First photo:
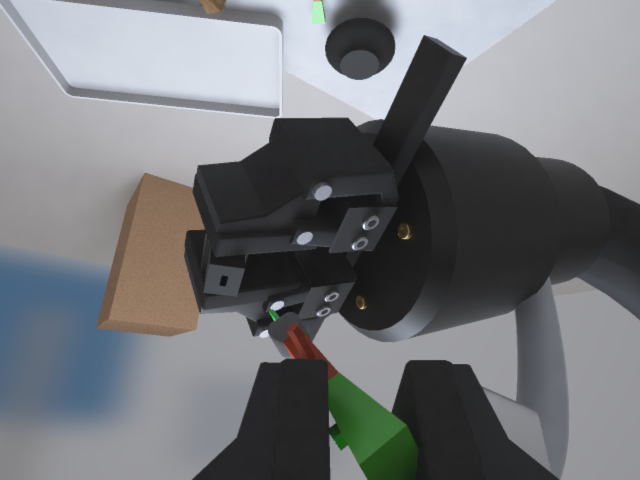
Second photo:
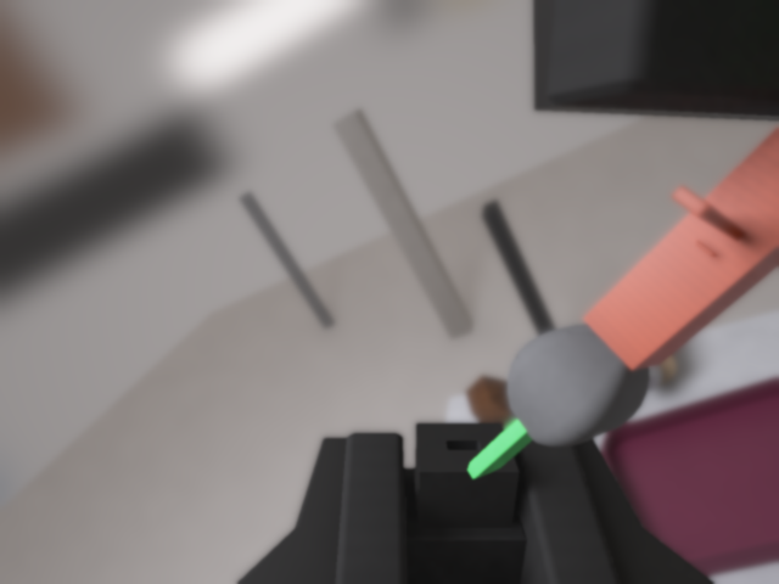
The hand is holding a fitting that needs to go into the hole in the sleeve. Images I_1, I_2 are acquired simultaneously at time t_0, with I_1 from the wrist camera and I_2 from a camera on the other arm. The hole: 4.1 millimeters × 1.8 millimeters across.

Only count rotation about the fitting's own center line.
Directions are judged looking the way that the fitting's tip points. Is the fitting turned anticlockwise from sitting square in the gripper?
Yes
